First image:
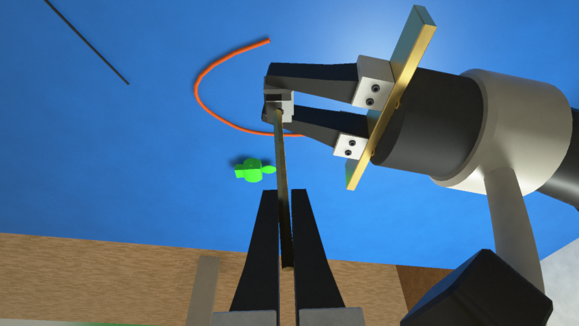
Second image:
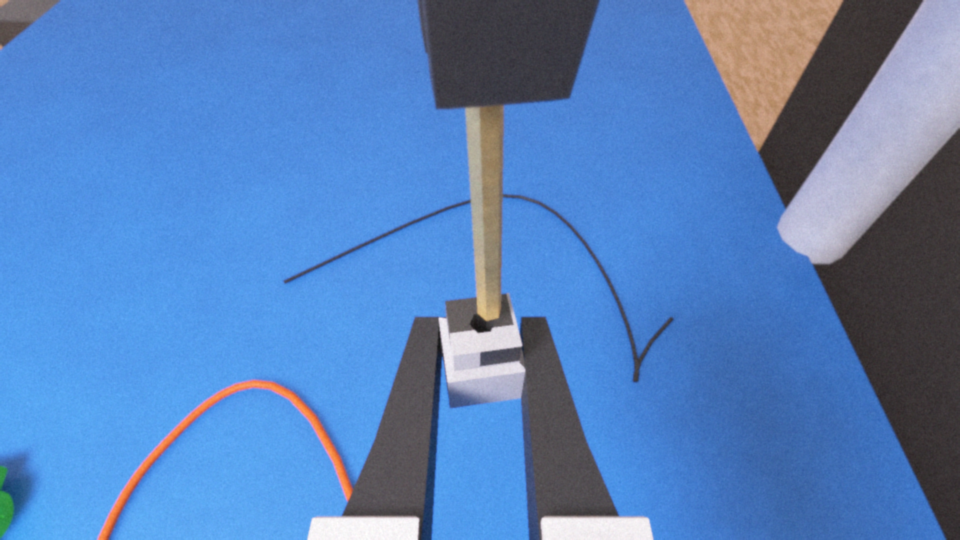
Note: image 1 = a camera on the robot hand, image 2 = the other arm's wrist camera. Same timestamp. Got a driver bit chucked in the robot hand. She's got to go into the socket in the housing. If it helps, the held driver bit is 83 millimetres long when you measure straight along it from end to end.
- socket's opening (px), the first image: [279, 112]
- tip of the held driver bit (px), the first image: [277, 112]
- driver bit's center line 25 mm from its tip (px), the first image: [279, 146]
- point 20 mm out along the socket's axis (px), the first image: [279, 136]
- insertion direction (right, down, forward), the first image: [-0.03, -0.72, 0.69]
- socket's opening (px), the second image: [482, 322]
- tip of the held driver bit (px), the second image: [489, 311]
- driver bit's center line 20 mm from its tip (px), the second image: [488, 251]
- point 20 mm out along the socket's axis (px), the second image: [485, 261]
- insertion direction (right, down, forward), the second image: [-0.02, 0.60, 0.80]
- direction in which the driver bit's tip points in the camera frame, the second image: [0.03, 0.56, 0.83]
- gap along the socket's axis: 2.5 mm
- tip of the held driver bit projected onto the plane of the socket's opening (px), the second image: [489, 317]
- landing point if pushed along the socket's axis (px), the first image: [277, 109]
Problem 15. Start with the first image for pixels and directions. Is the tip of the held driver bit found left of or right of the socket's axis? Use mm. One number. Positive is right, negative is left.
-1.0
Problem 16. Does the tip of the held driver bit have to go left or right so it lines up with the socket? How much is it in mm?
1.0 mm right
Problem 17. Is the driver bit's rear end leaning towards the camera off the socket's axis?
no
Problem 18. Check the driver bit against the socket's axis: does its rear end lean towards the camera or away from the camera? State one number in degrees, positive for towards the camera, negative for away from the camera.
-3
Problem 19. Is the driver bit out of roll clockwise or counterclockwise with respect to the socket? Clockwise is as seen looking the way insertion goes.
counterclockwise
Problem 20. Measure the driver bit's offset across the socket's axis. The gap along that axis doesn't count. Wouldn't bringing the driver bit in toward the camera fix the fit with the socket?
No
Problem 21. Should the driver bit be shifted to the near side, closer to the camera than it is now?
No
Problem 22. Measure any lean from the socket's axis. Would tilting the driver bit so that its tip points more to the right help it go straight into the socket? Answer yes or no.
yes
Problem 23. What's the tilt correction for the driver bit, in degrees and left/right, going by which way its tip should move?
2° right
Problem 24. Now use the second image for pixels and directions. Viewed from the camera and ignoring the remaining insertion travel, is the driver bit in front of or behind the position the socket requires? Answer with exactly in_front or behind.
behind
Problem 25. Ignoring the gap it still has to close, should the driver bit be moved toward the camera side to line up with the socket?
Yes
